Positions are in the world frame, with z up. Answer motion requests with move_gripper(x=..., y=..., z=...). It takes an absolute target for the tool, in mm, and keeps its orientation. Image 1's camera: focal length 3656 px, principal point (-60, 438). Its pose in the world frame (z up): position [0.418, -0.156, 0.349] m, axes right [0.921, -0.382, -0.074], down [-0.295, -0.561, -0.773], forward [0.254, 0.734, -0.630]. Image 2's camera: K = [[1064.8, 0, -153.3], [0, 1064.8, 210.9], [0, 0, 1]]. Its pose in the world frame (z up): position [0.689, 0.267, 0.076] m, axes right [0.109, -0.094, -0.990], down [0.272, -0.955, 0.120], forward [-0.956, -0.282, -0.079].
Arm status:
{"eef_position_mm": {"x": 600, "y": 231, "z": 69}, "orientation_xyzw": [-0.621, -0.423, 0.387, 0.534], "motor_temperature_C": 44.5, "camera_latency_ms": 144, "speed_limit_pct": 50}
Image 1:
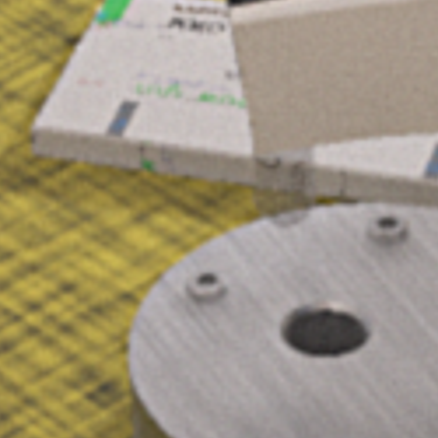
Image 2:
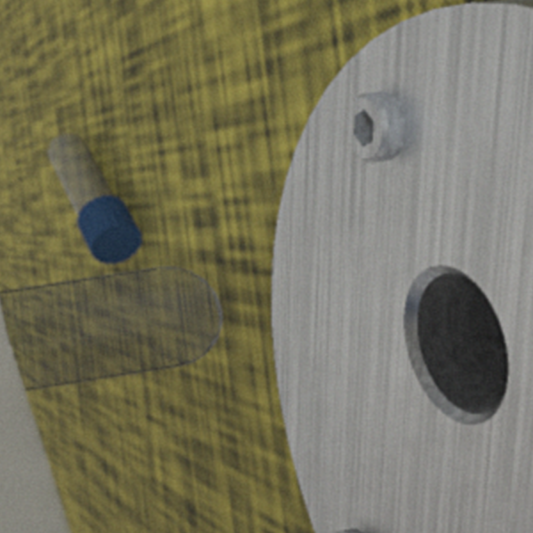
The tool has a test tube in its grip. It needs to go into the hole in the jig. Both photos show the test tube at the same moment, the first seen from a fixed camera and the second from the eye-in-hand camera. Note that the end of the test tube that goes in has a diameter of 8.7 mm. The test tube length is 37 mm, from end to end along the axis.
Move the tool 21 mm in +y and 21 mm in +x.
move_gripper(x=621, y=252, z=69)

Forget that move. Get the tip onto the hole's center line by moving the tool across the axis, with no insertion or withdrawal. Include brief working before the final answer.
Now at {"x": 600, "y": 231, "z": 69}
Move by {"x": 4, "y": -4, "z": 0}
x: 600 + 4 = 604
y: 231 - 4 = 227
z: 69 + 0 = 69
=> move_gripper(x=604, y=227, z=69)
